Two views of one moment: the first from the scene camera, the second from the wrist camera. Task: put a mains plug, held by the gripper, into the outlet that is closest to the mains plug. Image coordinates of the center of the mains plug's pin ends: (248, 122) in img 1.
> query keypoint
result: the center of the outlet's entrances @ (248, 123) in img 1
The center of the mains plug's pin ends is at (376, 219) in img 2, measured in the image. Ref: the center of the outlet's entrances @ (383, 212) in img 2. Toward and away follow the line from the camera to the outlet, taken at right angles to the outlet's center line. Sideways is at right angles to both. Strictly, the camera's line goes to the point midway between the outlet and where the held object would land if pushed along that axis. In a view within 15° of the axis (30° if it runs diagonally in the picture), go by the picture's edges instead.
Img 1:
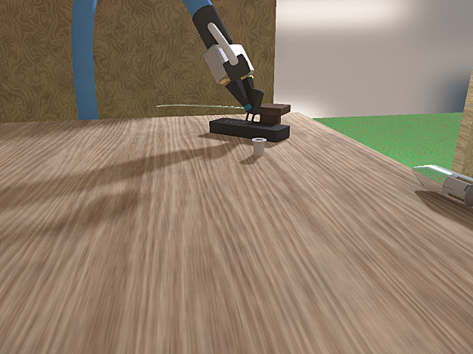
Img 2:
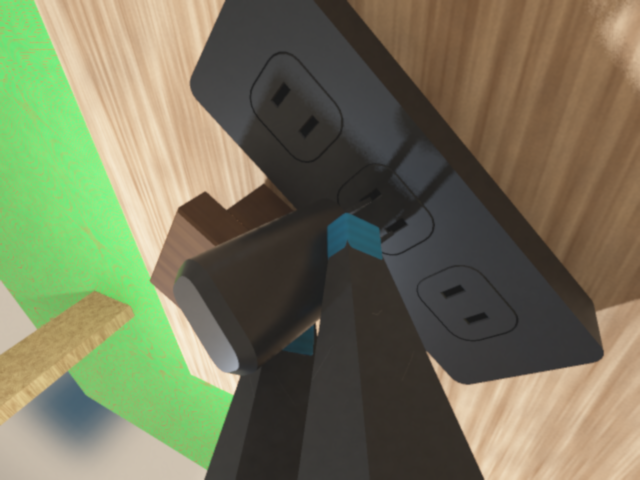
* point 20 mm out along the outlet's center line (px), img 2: (361, 245)
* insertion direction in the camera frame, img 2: [0.44, -0.52, 0.73]
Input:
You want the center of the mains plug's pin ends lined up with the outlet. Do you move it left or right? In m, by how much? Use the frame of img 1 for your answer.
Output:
left, 0.0012 m
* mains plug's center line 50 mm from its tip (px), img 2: (257, 292)
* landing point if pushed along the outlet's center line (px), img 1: (248, 123)
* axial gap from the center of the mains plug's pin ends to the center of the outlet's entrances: 0.0020 m
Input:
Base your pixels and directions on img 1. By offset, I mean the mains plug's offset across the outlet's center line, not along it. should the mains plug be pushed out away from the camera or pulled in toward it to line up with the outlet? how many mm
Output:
pulled in toward the camera, 2.2 mm
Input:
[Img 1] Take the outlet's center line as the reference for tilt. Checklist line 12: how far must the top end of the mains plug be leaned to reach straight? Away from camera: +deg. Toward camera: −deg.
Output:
3°
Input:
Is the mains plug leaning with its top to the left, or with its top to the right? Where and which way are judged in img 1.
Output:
Top to the right
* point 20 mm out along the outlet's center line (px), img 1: (248, 113)
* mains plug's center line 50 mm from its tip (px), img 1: (255, 96)
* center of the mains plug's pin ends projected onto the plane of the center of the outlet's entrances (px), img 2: (378, 216)
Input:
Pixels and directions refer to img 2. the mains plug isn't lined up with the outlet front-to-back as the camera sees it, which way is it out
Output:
back, away from the camera
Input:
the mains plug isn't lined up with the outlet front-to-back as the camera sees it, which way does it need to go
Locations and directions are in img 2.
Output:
forward, toward the camera
